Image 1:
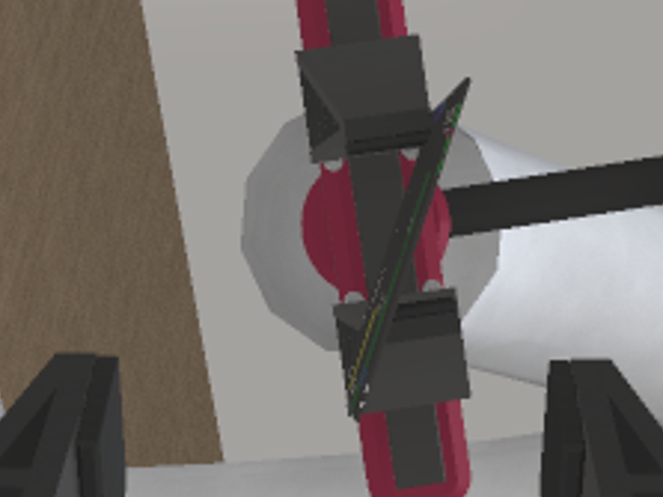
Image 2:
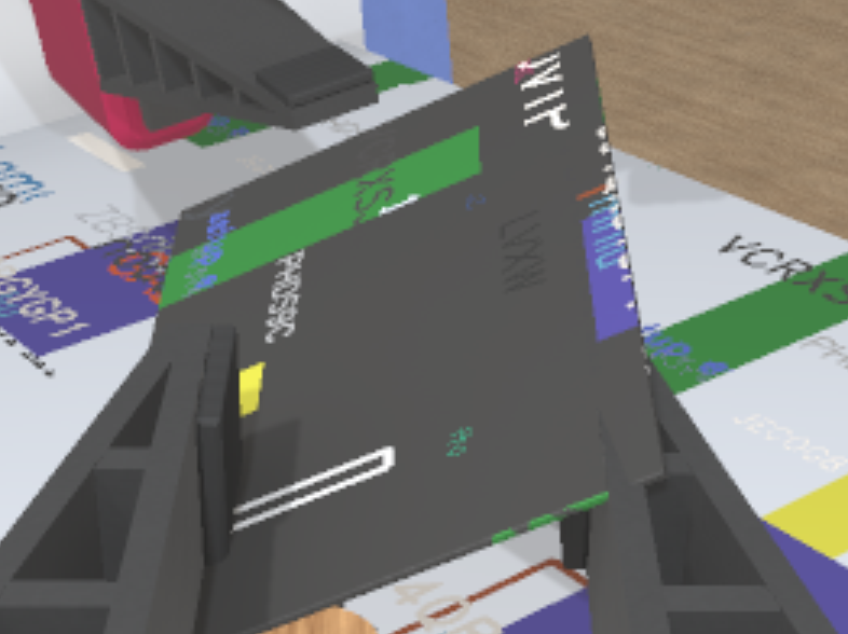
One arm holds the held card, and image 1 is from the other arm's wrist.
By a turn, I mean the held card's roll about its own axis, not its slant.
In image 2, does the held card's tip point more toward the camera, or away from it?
Away
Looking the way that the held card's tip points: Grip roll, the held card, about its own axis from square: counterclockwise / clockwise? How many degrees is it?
Counterclockwise, 26 degrees
